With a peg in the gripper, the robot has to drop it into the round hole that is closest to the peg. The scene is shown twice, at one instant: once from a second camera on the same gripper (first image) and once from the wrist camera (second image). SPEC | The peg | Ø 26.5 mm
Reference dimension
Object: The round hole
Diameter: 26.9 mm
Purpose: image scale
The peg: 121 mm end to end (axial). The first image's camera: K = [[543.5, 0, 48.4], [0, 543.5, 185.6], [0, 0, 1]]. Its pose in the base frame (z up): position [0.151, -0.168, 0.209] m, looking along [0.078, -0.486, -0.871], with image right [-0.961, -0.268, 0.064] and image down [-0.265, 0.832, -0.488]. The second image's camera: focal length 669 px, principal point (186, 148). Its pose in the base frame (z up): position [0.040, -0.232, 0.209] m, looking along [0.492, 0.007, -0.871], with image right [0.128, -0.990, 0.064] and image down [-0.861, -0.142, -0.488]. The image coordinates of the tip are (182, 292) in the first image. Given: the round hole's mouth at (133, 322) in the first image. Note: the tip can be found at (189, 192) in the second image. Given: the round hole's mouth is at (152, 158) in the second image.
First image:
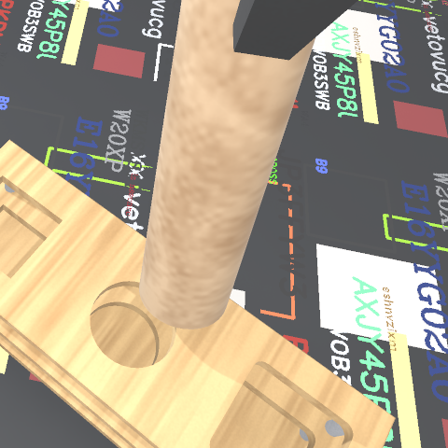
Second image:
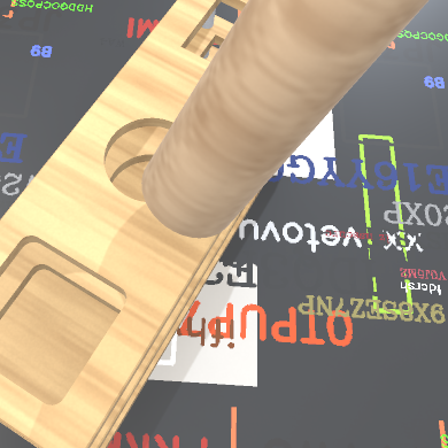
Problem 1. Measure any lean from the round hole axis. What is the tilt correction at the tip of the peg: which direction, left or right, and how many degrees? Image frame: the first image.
Left, 4°
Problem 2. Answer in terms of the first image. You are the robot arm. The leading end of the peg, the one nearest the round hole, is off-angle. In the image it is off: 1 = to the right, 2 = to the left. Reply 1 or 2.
1
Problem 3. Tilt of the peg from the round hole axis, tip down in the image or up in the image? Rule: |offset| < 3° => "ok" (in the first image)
Down
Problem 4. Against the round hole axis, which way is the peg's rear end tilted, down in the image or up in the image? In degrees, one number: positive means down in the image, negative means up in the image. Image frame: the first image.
-19
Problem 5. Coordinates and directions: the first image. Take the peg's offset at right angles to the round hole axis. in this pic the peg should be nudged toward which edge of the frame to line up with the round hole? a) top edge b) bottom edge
b
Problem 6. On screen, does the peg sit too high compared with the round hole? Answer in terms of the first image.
Yes
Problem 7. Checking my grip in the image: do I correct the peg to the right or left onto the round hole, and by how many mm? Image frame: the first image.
Left, 15 mm
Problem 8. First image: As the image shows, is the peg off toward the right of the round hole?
Yes
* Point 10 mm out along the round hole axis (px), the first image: (139, 313)
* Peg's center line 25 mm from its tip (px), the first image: (195, 236)
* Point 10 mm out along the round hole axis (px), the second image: (153, 140)
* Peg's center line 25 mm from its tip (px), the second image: (229, 138)
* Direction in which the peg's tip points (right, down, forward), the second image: [-0.37, 0.56, 0.74]
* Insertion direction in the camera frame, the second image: [-0.06, 0.49, 0.87]
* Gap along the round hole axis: 7 mm
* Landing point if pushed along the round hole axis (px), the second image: (187, 203)
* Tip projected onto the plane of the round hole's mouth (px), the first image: (176, 298)
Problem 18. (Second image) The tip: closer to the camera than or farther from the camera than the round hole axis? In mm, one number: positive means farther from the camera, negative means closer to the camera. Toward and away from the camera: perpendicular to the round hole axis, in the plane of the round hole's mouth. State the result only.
-13
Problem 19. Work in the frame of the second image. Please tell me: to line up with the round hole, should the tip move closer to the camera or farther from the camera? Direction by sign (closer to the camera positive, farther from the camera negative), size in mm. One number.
-13
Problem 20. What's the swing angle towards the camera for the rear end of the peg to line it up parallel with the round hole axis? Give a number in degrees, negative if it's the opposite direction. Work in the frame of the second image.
9
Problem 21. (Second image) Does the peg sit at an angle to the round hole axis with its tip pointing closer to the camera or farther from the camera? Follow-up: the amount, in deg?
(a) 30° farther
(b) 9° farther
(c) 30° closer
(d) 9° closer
d
